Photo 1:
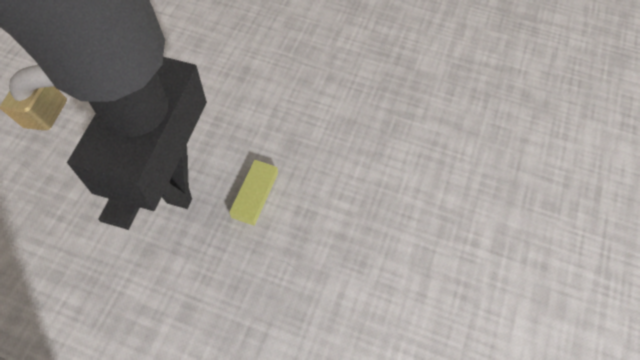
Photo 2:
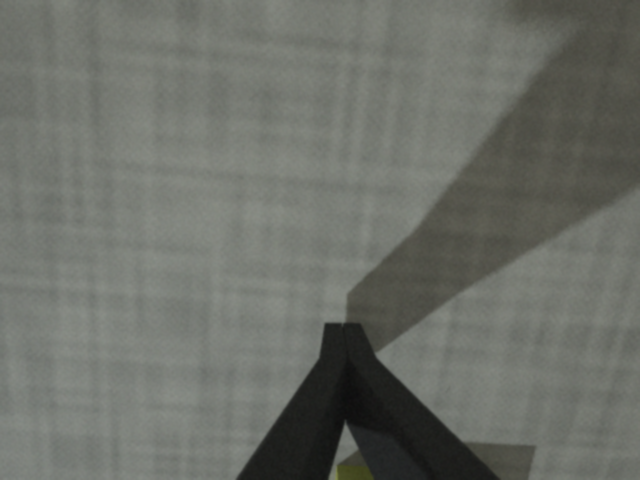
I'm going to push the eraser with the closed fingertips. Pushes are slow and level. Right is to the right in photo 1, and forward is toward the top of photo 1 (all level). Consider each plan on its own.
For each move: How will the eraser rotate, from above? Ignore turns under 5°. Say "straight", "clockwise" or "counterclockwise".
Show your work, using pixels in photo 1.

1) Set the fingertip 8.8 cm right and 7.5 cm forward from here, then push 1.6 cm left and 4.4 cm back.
Center of mass: (254, 192)
Path: (283, 129) to (264, 171)
The line of the push goes through the center of mass.
That leaves almost no lever to turn it.
Answer: straight

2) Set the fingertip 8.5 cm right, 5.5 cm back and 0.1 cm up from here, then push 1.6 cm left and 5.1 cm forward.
Center of mass: (254, 192)
Path: (274, 262) to (258, 205)
The line of the push goes through the center of mass.
The fingertip meets that side 53° from head-on, so it slides along it, and the force ends up left of the center of mass.
That turns it clockwise.
Answer: clockwise

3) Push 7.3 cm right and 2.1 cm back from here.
Center of mass: (254, 192)
Path: (179, 201) to (262, 224)
Looking along the push, its line passes 2.7 cm right of the center of mass.
Pushing on the right turns it counterclockwise.
Answer: counterclockwise

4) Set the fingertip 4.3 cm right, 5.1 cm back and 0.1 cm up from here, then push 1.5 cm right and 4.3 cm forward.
Center of mass: (254, 192)
Path: (223, 257) to (245, 209)
The line of the push goes through the center of mass.
That leaves almost no lever to turn it.
Answer: straight

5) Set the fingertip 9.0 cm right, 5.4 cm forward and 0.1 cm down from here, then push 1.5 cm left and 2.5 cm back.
Center of mass: (254, 192)
Path: (285, 149) to (268, 173)
The line of the push goes through the center of mass.
That leaves almost no lever to turn it.
Answer: straight

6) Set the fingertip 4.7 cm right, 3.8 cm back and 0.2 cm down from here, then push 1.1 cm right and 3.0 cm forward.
Center of mass: (254, 192)
Path: (231, 243) to (246, 210)
The line of the push goes through the center of mass.
That leaves almost no lever to turn it.
Answer: straight

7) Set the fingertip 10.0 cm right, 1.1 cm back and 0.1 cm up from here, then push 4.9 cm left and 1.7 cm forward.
Center of mass: (254, 192)
Path: (294, 213) to (239, 194)
Looking along the push, its line passes 0.7 cm left of the center of mass.
Pushing on the left turns it clockwise.
Answer: clockwise

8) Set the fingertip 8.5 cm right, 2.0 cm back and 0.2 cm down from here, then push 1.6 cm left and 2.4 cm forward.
Center of mass: (254, 192)
Path: (276, 224) to (259, 199)
The line of the push goes through the center of mass.
The fingertip meets that side 36° from head-on, so it slides along it, and the force ends up left of the center of mass.
That turns it clockwise.
Answer: clockwise
